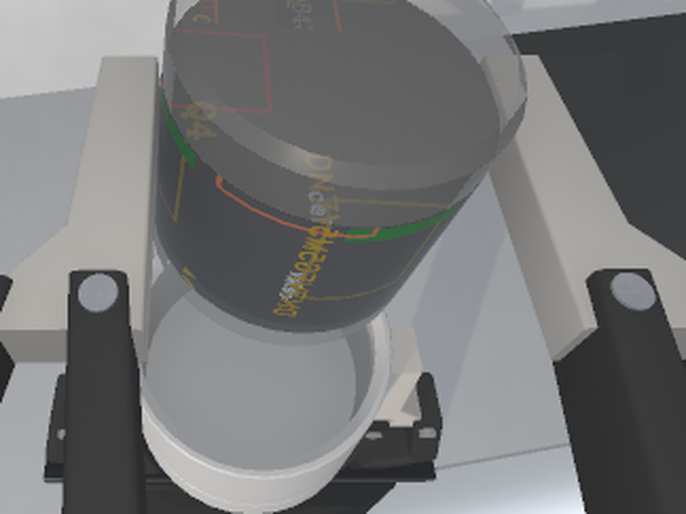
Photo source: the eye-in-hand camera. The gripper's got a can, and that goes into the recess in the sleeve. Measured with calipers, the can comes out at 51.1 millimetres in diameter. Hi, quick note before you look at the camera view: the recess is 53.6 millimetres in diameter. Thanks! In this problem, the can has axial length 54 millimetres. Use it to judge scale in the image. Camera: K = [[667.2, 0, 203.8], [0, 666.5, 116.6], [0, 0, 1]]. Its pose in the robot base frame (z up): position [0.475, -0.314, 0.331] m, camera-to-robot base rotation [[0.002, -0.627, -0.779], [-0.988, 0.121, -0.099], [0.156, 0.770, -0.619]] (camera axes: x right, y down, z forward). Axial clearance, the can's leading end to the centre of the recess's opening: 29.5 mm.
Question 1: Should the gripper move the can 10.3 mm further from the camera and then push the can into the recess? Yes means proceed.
No. That move goes the wrong way. Swing the can's tail end 6 degrees to the left, pivoting on its leading end. Move the can 10.3 mm nearer to the camera. Then guide it straight in.
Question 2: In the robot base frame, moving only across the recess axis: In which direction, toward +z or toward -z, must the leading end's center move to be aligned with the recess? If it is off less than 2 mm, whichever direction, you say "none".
+z
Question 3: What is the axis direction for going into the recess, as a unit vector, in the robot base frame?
[-1.00, 0.00, 0.01]
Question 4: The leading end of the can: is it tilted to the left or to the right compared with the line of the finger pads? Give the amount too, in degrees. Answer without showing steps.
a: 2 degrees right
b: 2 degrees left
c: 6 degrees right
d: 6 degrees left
d
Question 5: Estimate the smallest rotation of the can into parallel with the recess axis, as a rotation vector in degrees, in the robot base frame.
[0, 1, 6]
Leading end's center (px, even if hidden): [278, 224]
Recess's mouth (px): [256, 329]
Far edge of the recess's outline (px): [273, 227]
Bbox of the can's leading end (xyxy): [161, 132, 393, 338]
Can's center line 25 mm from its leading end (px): [305, 149]
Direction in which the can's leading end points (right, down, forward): [-0.10, 0.63, 0.77]
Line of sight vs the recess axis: 22 degrees
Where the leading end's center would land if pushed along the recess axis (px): [267, 288]
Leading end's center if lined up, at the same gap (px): [266, 269]
